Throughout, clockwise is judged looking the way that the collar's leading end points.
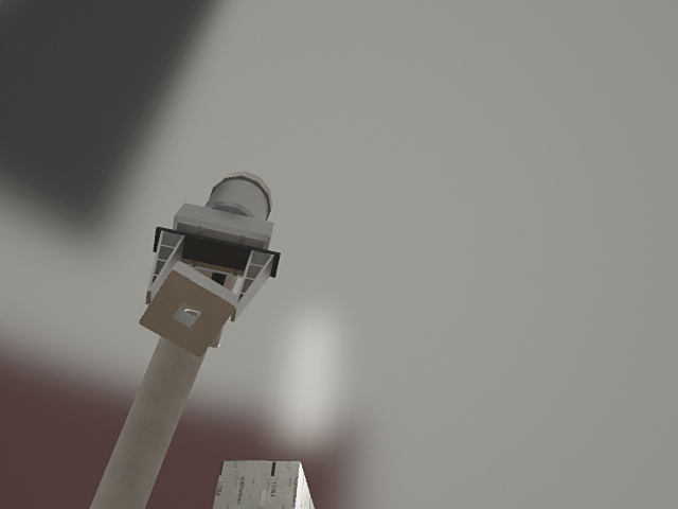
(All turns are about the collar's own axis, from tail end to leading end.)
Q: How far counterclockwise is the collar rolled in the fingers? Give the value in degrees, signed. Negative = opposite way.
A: 21
